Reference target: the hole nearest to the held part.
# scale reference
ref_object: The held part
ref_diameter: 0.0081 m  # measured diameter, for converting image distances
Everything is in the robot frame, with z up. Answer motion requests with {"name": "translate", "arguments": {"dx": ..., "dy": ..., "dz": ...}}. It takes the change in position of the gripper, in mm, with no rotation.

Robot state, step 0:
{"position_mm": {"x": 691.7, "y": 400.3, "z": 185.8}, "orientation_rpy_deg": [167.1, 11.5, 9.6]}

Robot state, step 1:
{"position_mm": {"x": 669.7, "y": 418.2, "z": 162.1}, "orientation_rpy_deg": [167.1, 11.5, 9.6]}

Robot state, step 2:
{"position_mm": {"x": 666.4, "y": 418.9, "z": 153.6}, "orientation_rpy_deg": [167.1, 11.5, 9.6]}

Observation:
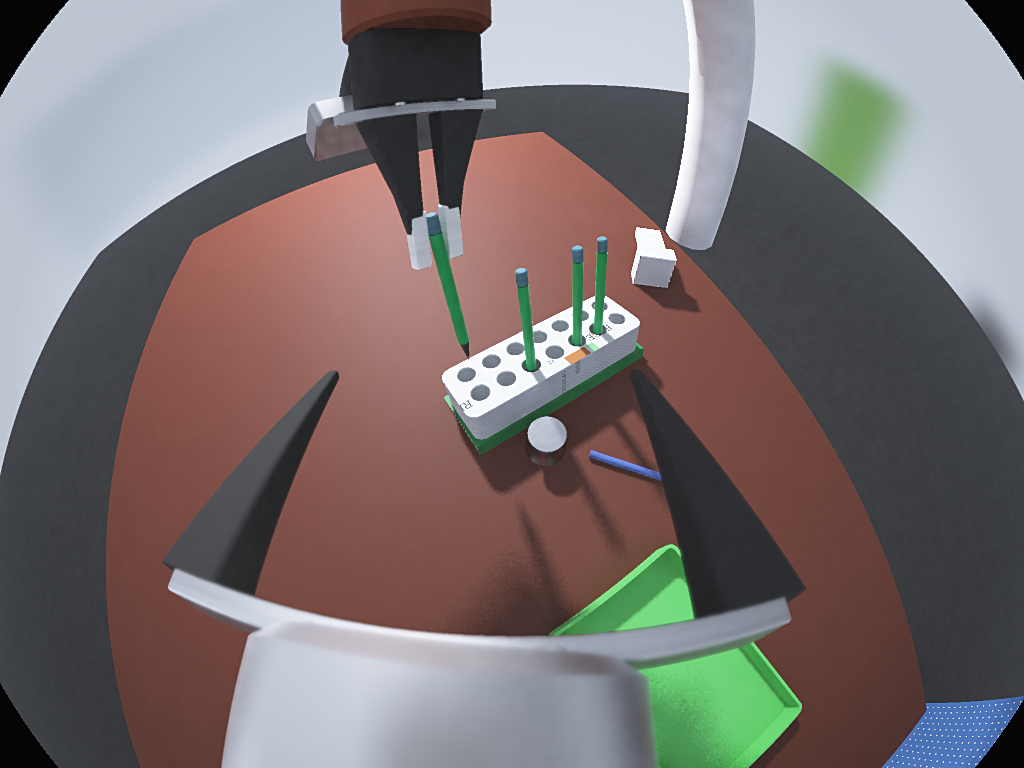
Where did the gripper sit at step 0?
{"x": 691.7, "y": 400.3, "z": 185.8}
